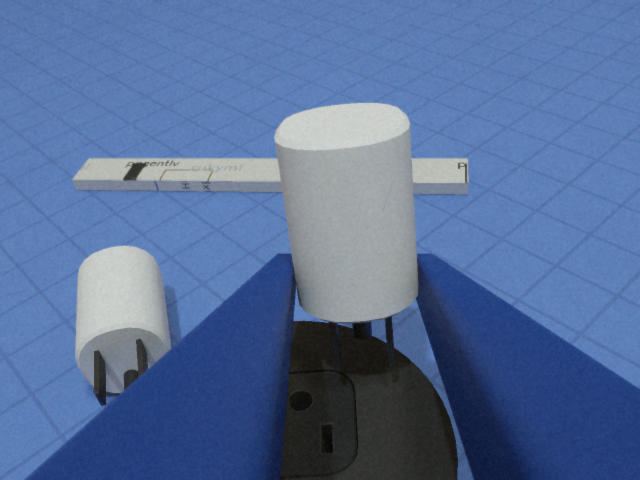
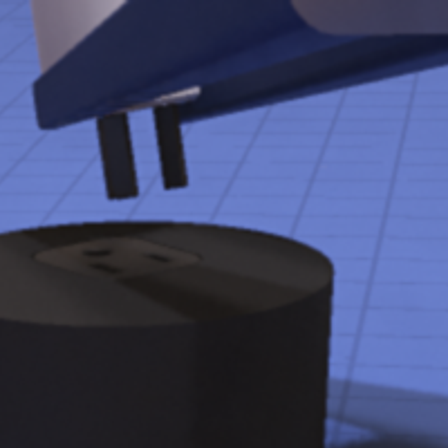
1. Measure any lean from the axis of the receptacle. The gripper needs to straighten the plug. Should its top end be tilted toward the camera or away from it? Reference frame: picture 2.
toward
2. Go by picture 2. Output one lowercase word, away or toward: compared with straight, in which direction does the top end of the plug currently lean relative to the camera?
away
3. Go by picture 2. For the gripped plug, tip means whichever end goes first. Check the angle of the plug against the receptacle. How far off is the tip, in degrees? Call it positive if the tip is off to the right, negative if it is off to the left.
+9°
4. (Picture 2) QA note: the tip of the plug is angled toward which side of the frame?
Right
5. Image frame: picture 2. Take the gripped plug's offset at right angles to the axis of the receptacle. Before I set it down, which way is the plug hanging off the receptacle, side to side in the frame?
Right
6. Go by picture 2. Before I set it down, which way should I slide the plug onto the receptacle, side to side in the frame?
Left
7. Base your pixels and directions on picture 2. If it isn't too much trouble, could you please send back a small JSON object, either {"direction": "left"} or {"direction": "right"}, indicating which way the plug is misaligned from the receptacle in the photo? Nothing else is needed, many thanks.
{"direction": "right"}
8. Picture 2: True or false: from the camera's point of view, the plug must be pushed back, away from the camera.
False
